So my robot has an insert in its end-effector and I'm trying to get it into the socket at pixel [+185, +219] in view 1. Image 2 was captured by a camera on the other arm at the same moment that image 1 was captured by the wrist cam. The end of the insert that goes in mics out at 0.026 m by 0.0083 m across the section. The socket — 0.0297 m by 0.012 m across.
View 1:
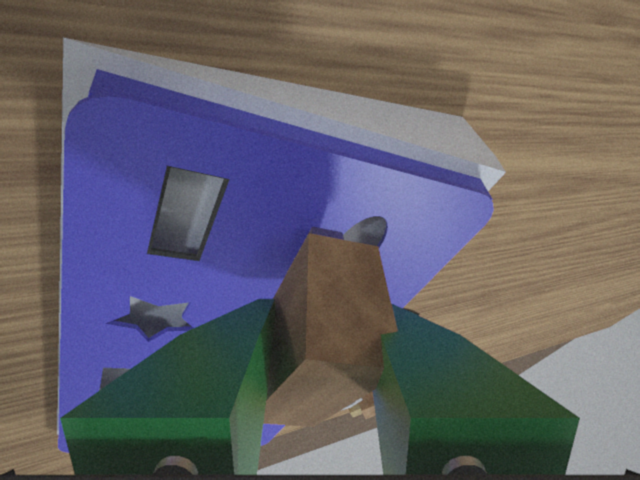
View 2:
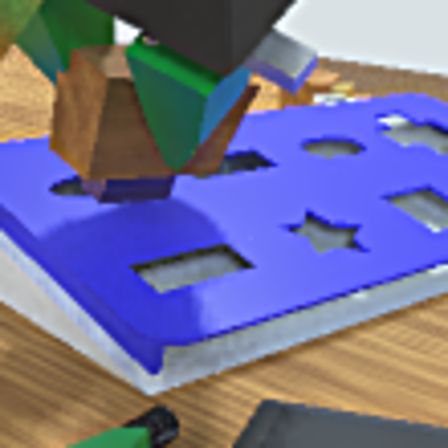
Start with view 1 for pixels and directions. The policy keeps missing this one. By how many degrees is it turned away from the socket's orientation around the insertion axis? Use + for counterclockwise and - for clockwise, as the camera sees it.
6°

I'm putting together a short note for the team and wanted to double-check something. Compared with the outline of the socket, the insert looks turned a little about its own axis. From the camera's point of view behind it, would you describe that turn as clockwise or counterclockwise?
Counterclockwise

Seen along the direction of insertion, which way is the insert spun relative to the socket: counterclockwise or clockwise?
It's spun counterclockwise.

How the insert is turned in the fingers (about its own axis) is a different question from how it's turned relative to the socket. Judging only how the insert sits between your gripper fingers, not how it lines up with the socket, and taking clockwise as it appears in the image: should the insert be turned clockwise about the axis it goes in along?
No

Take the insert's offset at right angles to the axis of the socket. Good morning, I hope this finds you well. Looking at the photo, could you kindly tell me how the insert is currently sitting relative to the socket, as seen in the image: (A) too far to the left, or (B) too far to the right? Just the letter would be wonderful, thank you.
B

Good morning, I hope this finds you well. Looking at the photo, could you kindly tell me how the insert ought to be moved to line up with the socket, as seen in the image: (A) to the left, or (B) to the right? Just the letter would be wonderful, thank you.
A

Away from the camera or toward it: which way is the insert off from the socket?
away

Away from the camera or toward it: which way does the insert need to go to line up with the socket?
toward

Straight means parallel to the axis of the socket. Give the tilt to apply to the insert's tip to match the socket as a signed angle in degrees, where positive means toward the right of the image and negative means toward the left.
-8°

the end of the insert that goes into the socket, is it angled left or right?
right

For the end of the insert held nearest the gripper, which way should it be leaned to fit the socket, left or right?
right

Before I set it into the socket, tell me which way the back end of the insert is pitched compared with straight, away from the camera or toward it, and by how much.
Away from the camera by 7°

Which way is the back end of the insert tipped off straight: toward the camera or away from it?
The back end is tipped away from the camera.
